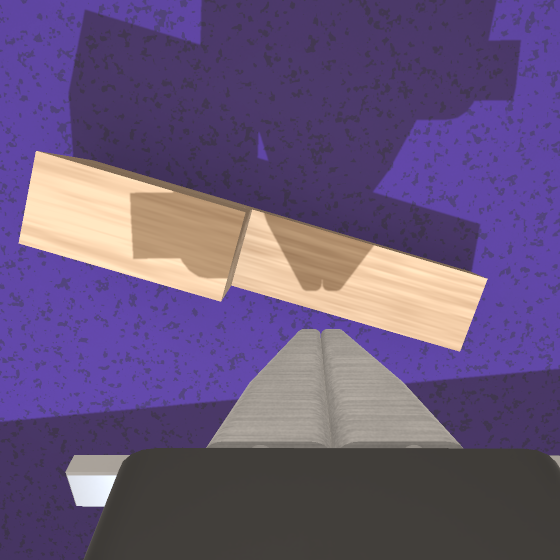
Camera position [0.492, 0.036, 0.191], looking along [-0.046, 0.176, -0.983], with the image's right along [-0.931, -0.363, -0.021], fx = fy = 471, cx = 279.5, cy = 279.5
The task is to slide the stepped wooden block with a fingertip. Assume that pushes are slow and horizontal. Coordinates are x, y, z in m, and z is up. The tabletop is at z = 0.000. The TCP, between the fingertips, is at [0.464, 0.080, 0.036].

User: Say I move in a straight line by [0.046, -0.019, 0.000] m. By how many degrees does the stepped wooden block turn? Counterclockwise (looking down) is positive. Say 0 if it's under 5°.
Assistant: 0

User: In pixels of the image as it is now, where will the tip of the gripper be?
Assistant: [212, 244]

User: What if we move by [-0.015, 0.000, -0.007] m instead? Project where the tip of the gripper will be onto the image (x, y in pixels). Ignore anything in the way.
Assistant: [358, 354]

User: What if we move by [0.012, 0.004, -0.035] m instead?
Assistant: [284, 316]

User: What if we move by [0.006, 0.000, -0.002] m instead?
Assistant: [303, 337]
